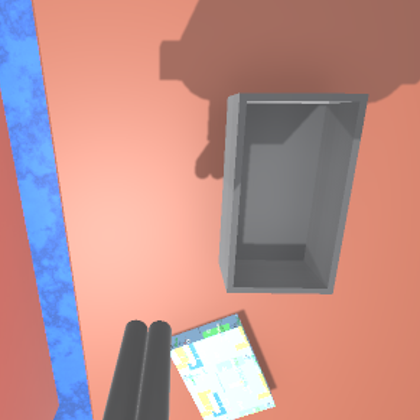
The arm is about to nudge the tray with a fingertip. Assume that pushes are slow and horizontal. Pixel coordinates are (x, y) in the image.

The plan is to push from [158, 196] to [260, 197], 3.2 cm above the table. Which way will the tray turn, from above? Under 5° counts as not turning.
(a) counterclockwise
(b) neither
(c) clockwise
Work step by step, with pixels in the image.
In the image, it goes mostly right.
The center of mass is at [277, 192]. Projected to the push's height, it's at [283, 197].
The push's line passes through the center of mass.
Pushing right, through the center of mass, slides it with almost no turn.
Answer: b
